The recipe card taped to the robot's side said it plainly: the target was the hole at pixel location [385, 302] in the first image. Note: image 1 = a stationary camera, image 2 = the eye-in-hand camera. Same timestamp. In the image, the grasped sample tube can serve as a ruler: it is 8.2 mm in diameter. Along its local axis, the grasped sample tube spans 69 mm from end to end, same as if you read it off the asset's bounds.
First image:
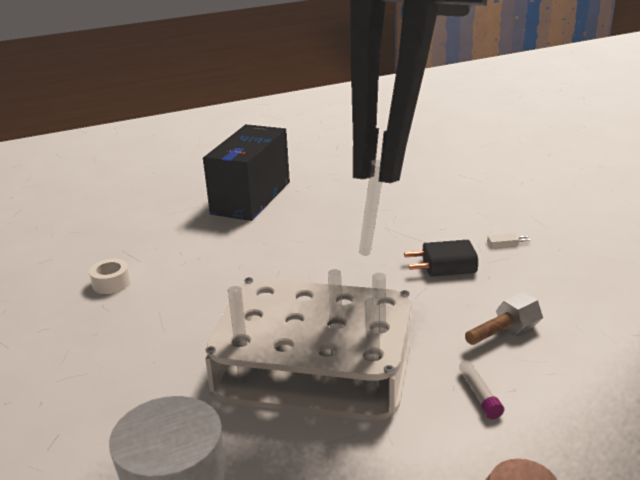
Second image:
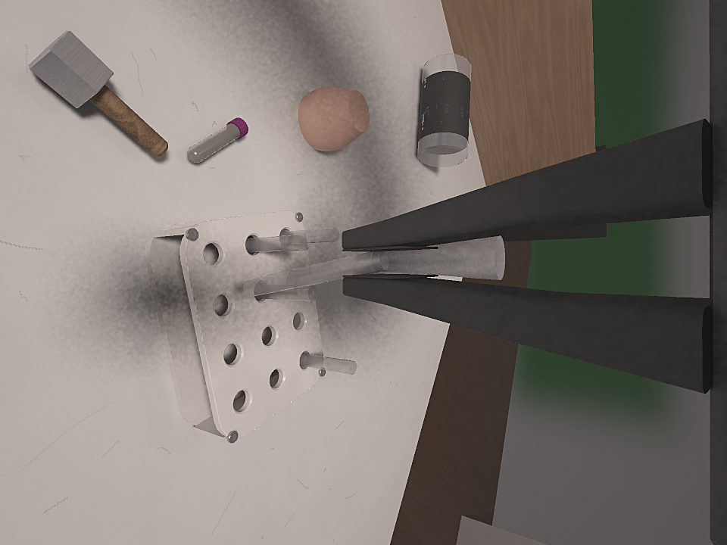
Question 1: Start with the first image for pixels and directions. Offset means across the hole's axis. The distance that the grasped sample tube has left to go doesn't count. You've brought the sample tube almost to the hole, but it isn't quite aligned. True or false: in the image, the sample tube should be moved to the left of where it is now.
False

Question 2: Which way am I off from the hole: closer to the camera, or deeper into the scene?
Deeper into the scene.

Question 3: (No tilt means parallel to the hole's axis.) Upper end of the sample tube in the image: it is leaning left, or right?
right

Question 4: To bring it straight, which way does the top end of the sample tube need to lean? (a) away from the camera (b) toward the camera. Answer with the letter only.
a
